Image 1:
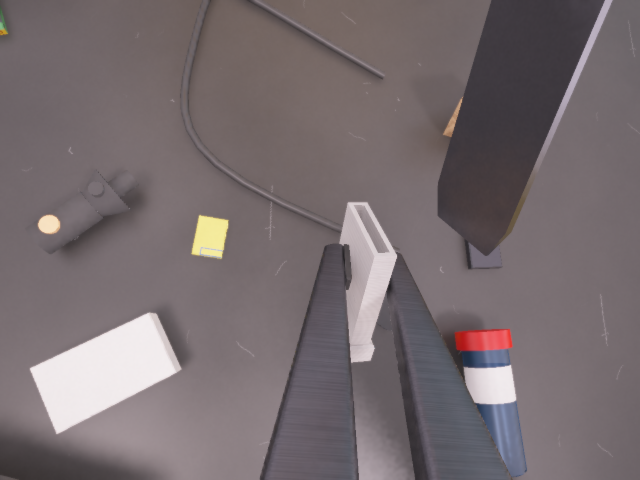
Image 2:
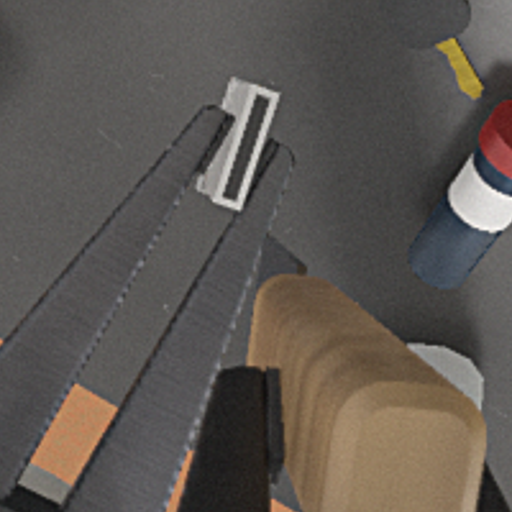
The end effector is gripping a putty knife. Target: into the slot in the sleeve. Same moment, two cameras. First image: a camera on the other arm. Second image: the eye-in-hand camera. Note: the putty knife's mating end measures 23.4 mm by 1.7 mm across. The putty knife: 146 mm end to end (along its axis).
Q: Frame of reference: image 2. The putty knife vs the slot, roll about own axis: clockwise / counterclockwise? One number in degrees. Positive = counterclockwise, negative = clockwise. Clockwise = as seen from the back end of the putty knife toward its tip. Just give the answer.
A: 11.2
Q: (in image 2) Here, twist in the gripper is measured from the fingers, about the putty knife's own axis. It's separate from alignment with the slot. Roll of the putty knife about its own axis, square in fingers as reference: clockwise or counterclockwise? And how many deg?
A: 0.0°
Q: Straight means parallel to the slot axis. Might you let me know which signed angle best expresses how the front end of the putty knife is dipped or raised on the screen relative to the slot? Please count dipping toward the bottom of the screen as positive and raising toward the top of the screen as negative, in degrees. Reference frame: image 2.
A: +2.5°
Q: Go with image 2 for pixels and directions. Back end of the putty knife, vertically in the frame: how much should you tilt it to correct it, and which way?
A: 2.5°, down
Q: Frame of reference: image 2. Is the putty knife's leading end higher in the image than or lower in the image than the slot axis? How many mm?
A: lower, 29.5 mm
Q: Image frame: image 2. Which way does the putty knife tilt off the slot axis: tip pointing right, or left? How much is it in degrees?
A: right, 0.8°
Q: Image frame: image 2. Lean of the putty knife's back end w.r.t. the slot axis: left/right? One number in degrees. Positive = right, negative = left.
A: -0.8
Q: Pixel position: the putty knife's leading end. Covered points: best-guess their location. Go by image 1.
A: [461, 234]
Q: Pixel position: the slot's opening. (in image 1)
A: [370, 227]
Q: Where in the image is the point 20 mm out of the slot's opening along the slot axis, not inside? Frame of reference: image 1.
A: [385, 169]
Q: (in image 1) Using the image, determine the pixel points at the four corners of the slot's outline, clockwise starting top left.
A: [353, 205], [364, 205], [390, 252], [378, 252]
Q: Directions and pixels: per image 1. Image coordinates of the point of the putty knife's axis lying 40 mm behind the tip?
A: [523, 58]
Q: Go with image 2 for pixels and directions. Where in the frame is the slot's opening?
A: [246, 148]
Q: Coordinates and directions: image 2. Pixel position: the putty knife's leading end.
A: [258, 284]
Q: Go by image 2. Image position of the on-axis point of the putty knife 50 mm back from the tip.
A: [284, 321]
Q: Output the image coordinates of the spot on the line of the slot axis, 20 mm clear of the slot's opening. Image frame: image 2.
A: [255, 153]
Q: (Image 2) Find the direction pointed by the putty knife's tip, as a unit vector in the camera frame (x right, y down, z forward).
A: [-0.07, -0.20, 0.98]
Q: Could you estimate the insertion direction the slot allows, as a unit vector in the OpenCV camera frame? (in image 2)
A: [-0.08, -0.25, 0.97]
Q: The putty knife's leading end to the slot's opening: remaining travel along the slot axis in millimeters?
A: 17.1 mm
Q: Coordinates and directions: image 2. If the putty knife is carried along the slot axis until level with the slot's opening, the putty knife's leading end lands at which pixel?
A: [250, 271]
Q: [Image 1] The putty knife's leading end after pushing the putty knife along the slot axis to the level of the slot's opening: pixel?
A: [439, 286]
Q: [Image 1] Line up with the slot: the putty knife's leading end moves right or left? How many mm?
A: left, 23.6 mm
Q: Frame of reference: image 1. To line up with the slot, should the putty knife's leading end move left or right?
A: left
